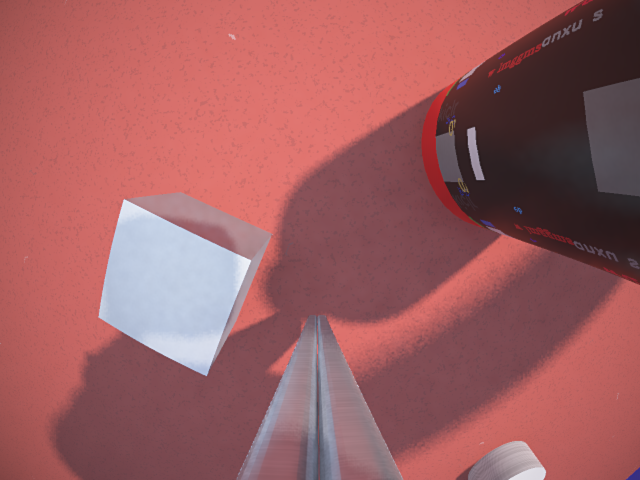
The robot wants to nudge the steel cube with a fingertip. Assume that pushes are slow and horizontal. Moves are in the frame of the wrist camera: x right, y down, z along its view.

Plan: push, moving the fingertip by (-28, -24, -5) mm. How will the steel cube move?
It slides, and turns counterclockwise by about 25° (seen from above).

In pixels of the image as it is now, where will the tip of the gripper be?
(229, 257)

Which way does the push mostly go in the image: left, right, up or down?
left

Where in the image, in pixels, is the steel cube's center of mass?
(188, 273)

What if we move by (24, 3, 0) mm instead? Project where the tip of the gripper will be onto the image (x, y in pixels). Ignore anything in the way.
(389, 336)

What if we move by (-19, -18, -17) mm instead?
(246, 284)
